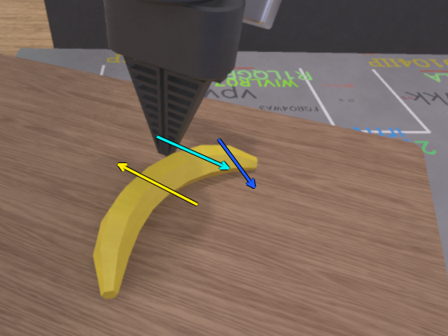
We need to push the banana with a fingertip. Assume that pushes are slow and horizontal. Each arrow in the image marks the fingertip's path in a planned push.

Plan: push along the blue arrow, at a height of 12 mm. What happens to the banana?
It slides, and turns clockwise by about 30° (seen from above).

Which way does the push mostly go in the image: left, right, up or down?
down
